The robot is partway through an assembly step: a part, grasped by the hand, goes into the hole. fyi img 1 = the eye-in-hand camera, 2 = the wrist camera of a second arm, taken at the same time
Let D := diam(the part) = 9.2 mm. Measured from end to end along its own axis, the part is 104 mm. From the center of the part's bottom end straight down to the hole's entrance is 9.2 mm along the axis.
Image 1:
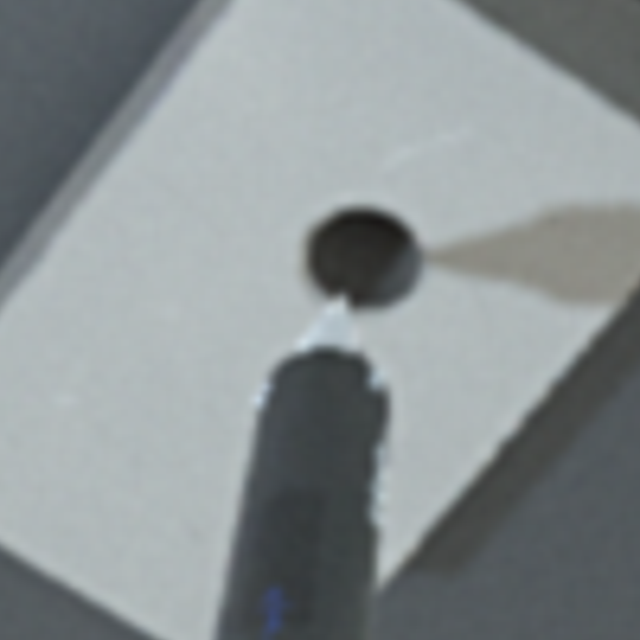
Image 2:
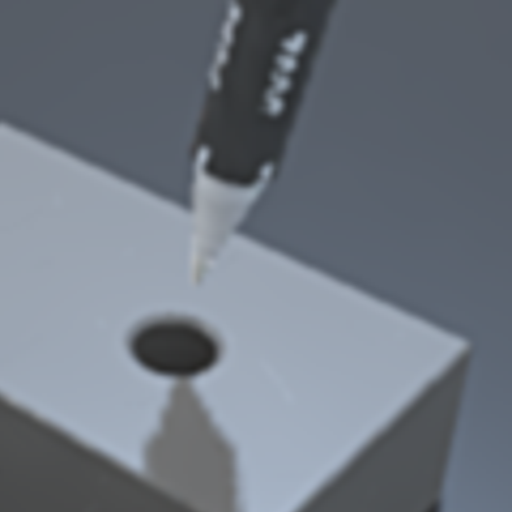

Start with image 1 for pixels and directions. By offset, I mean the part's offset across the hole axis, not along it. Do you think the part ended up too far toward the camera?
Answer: Yes
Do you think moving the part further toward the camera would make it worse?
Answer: Yes
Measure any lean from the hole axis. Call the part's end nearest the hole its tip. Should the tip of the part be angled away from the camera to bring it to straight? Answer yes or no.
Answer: no
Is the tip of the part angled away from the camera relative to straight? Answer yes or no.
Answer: yes
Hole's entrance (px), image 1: [363, 264]
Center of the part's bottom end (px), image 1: [339, 302]
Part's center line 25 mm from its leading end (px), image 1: [320, 439]
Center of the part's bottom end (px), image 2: [195, 281]
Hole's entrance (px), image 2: [174, 344]
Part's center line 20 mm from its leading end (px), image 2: [236, 152]
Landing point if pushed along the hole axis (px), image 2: [190, 341]
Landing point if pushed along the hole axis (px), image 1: [355, 246]
